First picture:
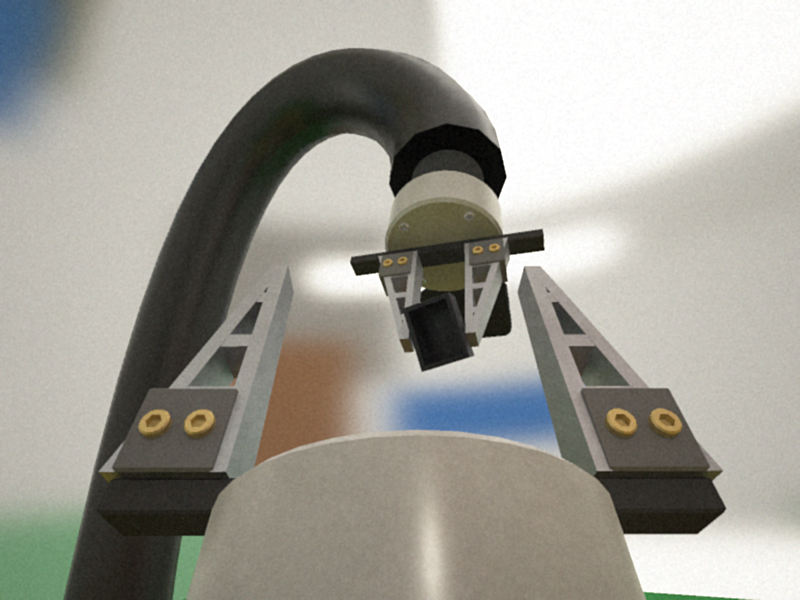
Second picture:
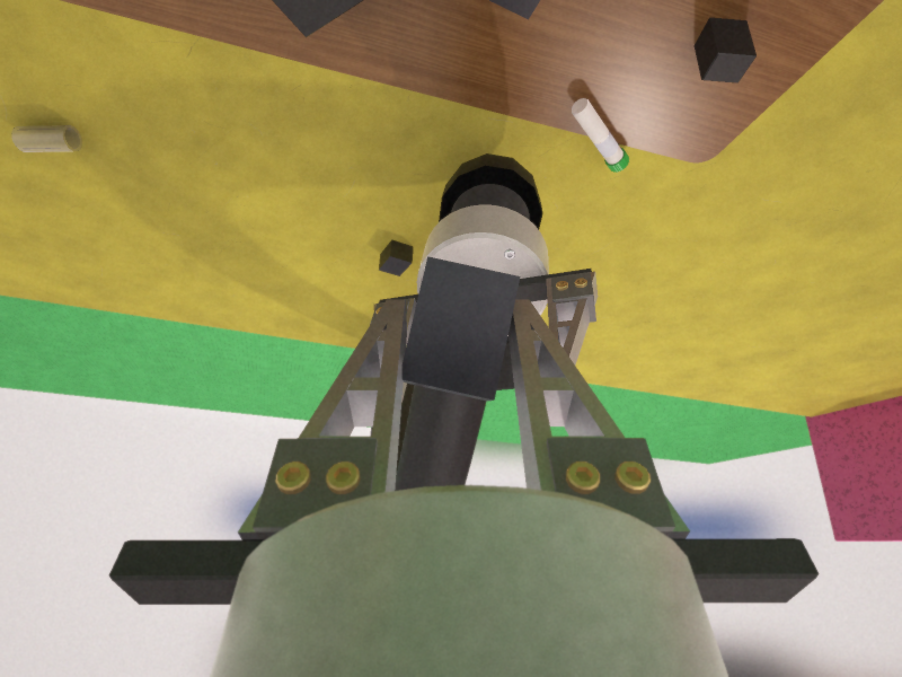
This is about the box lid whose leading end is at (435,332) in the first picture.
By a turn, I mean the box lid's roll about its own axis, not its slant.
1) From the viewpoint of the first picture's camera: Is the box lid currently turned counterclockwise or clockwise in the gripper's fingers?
counterclockwise
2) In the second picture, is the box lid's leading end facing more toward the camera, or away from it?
away
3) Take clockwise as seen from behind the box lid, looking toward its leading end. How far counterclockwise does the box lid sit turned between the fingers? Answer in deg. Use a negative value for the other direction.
-13
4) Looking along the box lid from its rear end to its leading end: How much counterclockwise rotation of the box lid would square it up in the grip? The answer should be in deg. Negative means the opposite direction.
13
